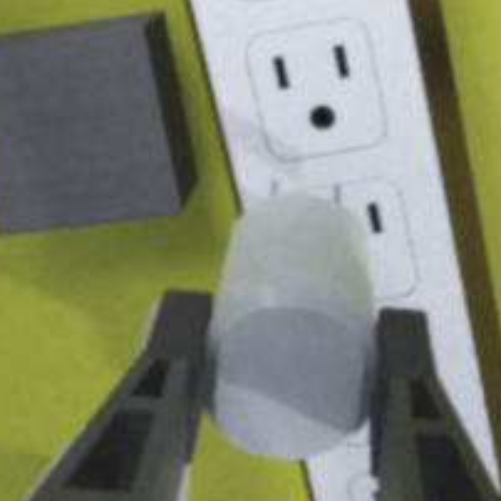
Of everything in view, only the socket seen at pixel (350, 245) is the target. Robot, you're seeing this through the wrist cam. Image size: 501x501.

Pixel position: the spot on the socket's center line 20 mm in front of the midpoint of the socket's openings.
[346, 291]
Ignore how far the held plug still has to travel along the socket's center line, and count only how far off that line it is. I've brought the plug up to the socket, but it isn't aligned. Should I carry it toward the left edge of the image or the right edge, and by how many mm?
The right edge, 10.8 mm
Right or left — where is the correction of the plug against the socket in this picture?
Right
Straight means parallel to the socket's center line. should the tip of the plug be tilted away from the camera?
yes
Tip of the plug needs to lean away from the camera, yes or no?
Yes
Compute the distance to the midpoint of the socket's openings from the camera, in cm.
19.6 cm
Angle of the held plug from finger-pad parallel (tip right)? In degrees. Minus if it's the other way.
0.0
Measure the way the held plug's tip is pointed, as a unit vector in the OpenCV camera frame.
[0.01, -0.31, 0.95]
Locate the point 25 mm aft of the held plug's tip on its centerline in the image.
[297, 282]
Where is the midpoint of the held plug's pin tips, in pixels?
[303, 216]
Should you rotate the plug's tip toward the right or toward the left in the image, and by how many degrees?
Toward the right, 3.5°
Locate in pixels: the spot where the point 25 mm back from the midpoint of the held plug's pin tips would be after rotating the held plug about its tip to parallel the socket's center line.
[290, 273]
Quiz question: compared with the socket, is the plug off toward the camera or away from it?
Toward it
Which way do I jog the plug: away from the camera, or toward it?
away
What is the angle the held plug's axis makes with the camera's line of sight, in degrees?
28.3
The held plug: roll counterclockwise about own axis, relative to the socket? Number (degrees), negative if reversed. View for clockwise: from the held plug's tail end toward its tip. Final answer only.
-17.0
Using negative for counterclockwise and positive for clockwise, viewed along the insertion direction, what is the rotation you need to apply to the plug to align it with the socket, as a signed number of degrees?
-17.0°
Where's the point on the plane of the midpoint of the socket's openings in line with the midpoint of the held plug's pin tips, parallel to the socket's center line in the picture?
[305, 207]
